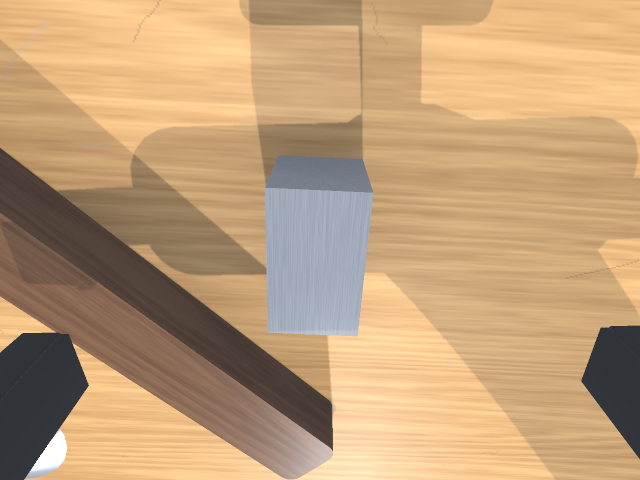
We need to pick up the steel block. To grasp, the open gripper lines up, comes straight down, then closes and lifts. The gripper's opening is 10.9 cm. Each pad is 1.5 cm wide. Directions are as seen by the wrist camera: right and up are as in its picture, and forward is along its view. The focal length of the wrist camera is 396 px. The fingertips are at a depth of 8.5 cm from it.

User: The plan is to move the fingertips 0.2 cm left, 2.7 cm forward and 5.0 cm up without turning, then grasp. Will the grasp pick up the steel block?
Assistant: No

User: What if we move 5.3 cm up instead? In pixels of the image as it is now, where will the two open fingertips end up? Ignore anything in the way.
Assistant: (80, 115) and (589, 102)

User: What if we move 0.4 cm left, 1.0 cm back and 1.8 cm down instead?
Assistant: (26, 467) and (604, 465)

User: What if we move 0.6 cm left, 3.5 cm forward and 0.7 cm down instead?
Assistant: (131, 348) and (490, 344)

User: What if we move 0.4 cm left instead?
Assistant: (62, 359) and (570, 354)
